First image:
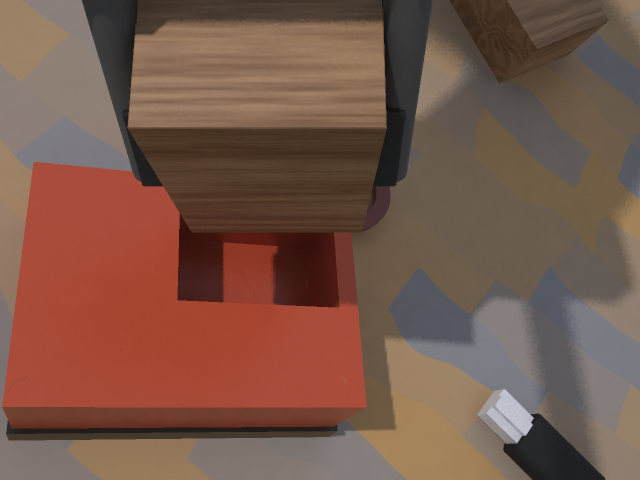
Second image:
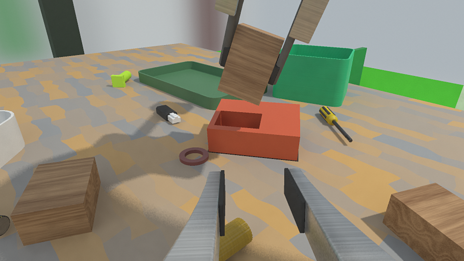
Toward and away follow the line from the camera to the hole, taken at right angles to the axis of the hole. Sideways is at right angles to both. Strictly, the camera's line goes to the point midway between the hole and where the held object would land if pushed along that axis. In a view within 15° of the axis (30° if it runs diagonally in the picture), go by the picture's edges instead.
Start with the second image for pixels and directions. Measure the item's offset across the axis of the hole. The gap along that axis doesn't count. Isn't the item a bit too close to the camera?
Yes
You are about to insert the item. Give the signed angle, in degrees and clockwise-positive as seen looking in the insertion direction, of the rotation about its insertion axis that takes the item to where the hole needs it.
-2°
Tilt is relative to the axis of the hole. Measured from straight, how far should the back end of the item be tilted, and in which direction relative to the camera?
6°, toward the camera
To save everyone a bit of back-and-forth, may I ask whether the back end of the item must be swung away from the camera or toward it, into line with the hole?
Toward
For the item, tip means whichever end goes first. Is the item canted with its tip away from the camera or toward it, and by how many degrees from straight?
Tip toward the camera, 6°
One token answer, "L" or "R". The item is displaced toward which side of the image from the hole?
R
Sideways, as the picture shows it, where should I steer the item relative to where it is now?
Further left
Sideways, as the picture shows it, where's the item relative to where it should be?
Too far right
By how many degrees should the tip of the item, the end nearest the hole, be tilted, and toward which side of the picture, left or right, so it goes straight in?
19° to the right
